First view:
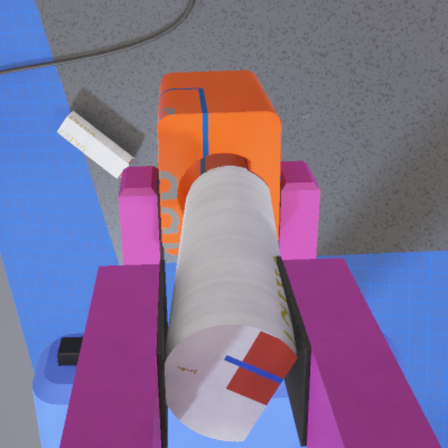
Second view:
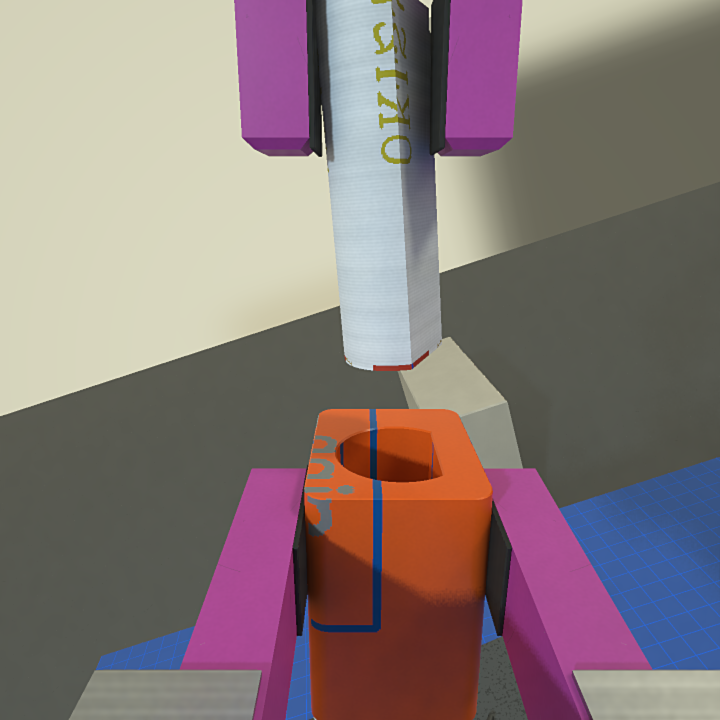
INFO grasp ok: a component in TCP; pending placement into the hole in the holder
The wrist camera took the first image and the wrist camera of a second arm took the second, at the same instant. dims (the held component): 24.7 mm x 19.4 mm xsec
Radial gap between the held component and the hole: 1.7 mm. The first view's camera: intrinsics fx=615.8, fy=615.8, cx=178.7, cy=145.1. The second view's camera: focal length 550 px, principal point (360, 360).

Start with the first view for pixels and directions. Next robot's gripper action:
Tilt the component's rear end 5° right, pivoting on its leading end. Turn it 26° counterclockwise, as seen from its rear end. Move the component 5.8 mm farther from the camera. Then push it straight in.
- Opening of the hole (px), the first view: (223, 195)
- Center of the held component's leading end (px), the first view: (229, 207)
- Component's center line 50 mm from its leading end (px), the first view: (231, 313)
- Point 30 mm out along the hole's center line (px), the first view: (231, 241)
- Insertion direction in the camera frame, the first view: [-0.01, -0.33, 0.94]
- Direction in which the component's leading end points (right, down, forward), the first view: [0.07, -0.34, 0.94]
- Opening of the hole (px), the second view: (397, 451)
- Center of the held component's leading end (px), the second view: (398, 354)
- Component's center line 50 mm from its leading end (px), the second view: (383, 117)
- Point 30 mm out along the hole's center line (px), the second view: (400, 322)
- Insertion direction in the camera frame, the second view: [0.00, 0.96, 0.28]
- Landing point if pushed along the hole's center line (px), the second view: (396, 440)
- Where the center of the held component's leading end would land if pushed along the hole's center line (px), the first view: (223, 177)

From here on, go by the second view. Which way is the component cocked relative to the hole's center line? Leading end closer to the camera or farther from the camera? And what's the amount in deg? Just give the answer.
0°
